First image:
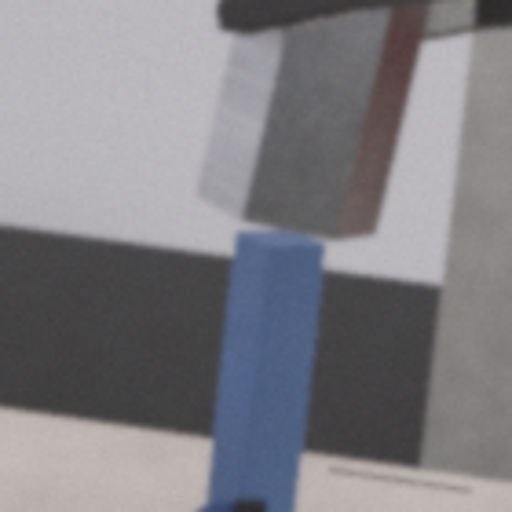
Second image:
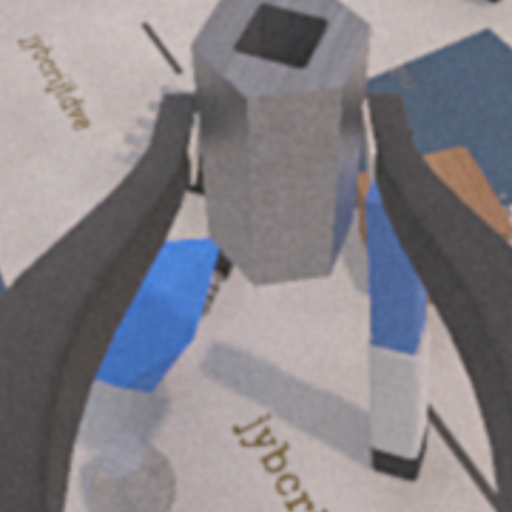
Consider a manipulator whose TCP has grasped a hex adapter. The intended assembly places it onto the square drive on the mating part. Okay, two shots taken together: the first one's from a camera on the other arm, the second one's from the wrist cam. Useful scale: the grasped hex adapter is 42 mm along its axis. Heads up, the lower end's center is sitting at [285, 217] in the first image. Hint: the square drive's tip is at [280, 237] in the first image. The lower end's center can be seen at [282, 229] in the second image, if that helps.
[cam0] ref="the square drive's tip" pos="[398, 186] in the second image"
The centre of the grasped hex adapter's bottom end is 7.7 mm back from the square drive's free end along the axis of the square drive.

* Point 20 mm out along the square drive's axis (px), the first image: [296, 95]
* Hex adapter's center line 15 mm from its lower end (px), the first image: [313, 102]
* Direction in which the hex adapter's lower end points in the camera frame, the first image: [-0.23, 0.97, 0.05]
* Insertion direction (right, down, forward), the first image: [-0.12, 0.99, 0.08]
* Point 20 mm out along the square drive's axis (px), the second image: [397, 102]
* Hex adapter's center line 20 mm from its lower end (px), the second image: [282, 148]
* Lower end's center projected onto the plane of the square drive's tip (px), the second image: [285, 259]
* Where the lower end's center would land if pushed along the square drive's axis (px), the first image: [279, 277]
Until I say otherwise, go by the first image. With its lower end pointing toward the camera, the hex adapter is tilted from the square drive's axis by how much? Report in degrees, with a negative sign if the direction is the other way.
+1
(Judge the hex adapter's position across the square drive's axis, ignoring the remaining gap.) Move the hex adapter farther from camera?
Yes
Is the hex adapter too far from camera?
No
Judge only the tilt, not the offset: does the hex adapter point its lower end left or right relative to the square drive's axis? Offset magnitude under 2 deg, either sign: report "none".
Left
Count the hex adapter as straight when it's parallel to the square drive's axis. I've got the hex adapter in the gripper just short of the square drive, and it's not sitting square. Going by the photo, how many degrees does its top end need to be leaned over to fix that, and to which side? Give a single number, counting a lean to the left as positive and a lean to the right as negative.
7°
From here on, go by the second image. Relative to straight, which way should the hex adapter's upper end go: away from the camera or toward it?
Its upper end should go away from the camera.
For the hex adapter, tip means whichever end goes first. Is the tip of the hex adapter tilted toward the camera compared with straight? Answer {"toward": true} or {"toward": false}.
{"toward": false}
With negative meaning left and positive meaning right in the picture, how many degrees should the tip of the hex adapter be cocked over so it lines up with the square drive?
5°
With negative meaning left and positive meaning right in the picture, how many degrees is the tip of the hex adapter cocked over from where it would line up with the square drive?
-5°
